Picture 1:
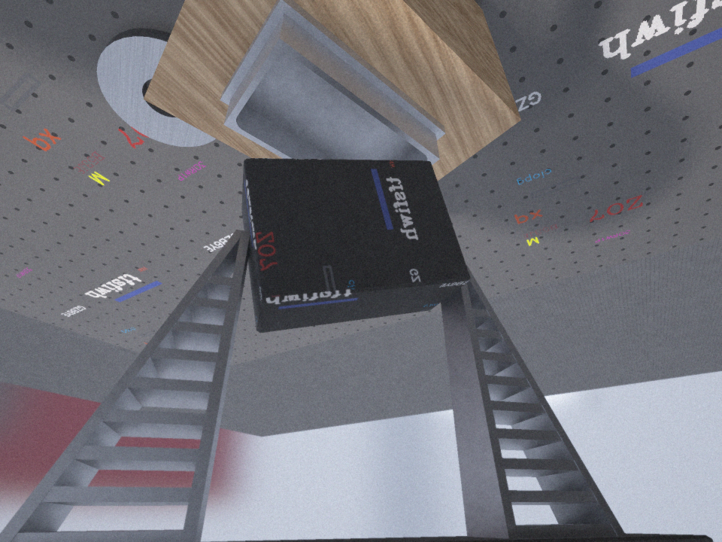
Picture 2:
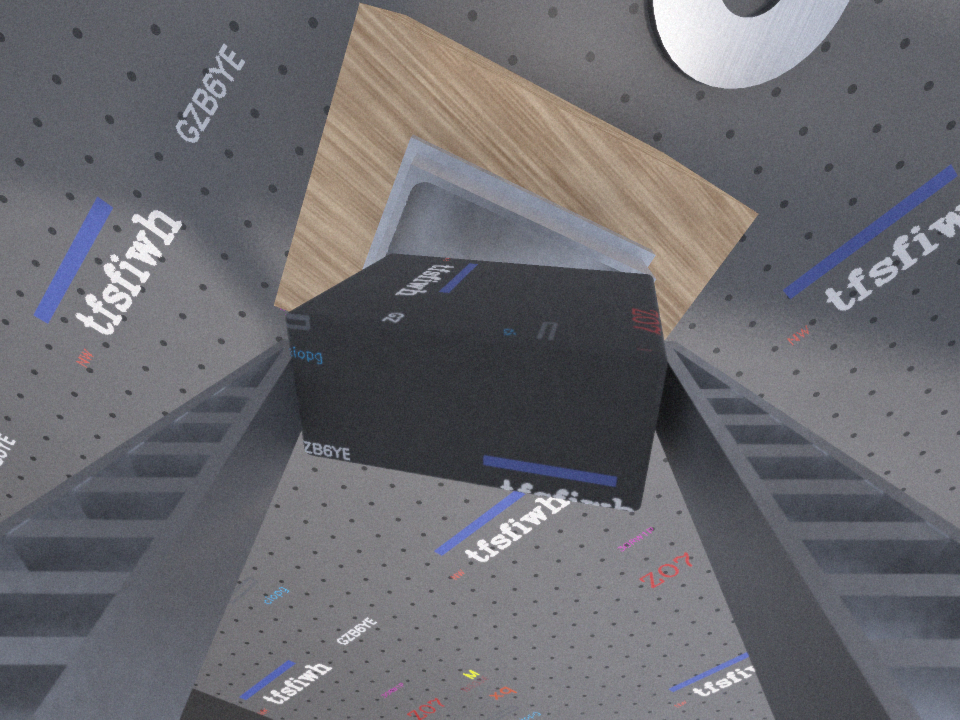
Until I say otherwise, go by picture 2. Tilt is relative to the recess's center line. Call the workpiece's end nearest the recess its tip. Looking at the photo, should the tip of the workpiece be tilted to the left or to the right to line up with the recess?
To the left.
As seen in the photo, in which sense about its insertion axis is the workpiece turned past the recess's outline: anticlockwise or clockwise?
anticlockwise
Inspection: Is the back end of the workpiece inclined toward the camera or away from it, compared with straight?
The back end is inclined 9° toward the camera.
